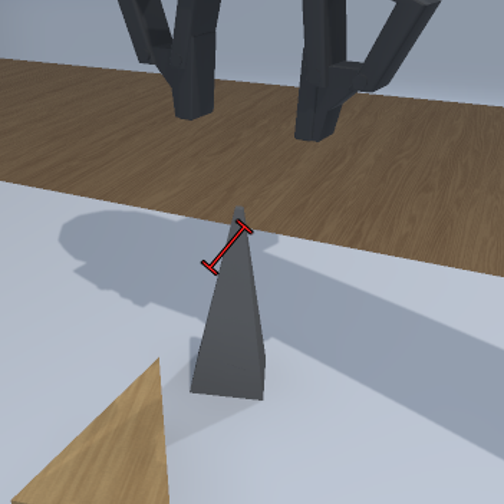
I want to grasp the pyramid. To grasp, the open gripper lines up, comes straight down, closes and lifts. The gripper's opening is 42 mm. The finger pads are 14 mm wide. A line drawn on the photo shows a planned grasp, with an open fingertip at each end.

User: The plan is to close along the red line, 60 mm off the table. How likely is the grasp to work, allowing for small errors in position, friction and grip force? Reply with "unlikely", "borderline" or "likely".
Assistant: likely
